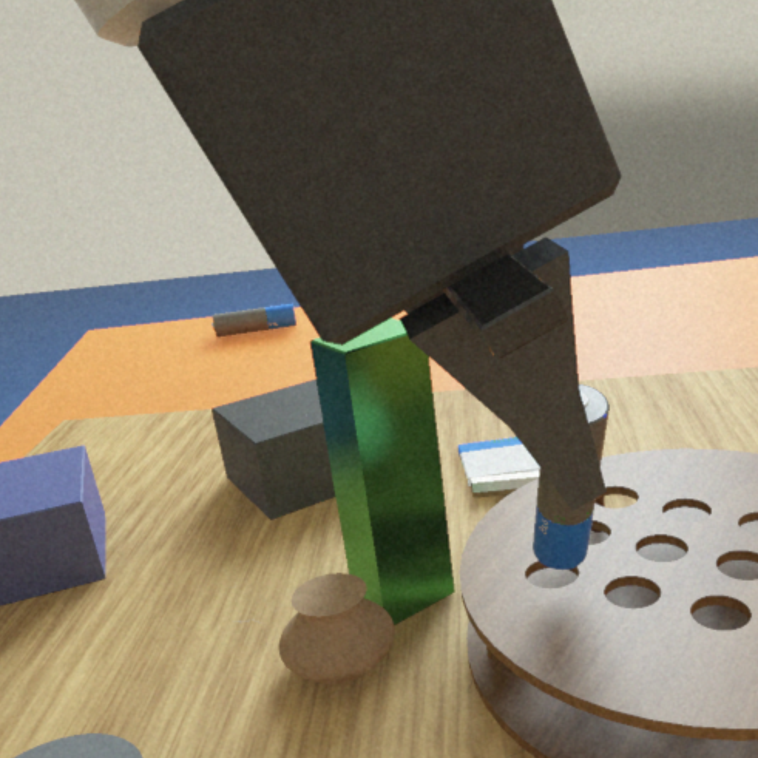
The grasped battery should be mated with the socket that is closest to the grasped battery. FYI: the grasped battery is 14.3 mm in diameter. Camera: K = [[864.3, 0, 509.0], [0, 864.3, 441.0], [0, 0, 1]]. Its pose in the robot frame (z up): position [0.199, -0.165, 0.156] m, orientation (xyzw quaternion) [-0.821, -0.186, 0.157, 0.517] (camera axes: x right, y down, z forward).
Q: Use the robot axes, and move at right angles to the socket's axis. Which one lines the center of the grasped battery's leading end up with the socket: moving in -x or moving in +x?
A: -x
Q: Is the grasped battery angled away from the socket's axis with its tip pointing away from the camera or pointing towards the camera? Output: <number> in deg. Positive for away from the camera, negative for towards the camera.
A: 19
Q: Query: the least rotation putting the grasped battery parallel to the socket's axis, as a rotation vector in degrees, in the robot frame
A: [-14, -14, 0]
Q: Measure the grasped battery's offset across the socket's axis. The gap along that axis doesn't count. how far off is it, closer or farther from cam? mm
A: closer, 4.5 mm
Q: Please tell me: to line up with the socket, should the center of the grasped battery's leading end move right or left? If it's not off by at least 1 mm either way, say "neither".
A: Left
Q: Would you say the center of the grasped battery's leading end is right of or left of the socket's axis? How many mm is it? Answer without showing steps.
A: 2.4 mm right
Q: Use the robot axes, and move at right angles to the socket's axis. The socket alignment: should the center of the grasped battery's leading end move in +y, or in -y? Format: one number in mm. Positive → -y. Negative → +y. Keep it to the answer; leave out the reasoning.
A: -3.0
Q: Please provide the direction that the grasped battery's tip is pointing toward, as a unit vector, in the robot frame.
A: [-0.24, 0.24, -0.94]
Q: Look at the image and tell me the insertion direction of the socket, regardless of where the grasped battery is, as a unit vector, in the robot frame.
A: [0.00, 0.00, -1.00]
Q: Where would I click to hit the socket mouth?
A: (552, 572)
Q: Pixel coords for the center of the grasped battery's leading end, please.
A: (559, 549)
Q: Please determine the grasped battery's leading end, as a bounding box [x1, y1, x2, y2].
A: [532, 528, 587, 570]
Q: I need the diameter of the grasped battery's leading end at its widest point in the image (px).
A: 55
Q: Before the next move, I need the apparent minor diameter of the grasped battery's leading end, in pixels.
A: 42
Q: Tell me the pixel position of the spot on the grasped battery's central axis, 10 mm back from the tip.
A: (563, 523)
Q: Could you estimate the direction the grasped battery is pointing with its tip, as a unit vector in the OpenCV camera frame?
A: [-0.04, 0.73, 0.69]
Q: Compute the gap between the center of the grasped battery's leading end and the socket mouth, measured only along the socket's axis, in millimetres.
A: 10.2
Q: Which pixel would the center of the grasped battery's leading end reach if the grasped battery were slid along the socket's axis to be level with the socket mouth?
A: (561, 582)
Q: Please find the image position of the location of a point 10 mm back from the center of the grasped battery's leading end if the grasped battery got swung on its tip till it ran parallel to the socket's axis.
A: (558, 515)
